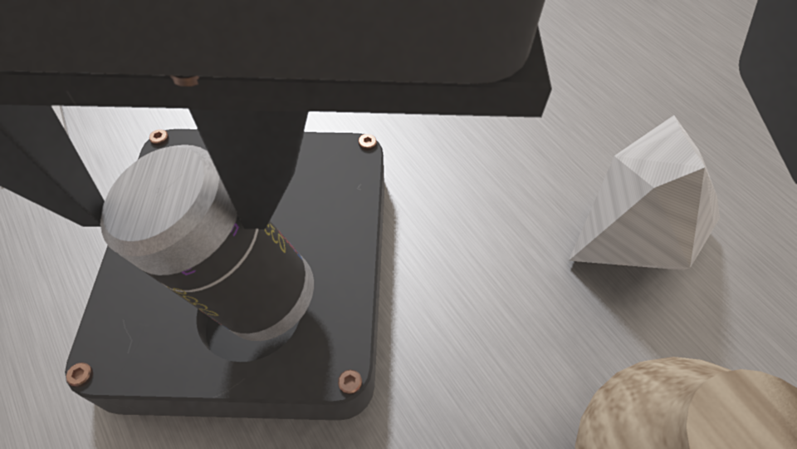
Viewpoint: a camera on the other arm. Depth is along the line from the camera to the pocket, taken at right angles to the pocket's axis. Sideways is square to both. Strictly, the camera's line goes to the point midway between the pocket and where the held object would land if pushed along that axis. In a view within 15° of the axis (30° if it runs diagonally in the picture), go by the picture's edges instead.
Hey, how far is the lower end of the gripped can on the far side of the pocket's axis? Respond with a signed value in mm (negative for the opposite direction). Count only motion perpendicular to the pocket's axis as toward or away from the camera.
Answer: -4
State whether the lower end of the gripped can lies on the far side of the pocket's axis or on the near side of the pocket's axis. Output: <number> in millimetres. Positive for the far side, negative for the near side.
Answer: -4
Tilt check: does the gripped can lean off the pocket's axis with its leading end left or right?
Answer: Right
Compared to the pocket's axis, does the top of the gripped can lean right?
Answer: No
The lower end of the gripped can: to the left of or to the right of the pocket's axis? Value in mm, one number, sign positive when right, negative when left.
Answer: 7
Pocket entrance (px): (249, 311)
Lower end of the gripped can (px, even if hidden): (271, 296)
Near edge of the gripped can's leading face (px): (286, 328)
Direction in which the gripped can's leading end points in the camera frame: [0.27, 0.51, 0.82]
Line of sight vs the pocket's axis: 27 degrees
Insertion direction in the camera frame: [-0.01, 0.53, 0.85]
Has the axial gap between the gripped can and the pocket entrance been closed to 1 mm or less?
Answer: No
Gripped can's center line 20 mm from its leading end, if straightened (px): (255, 260)
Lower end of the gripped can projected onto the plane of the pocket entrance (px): (278, 311)
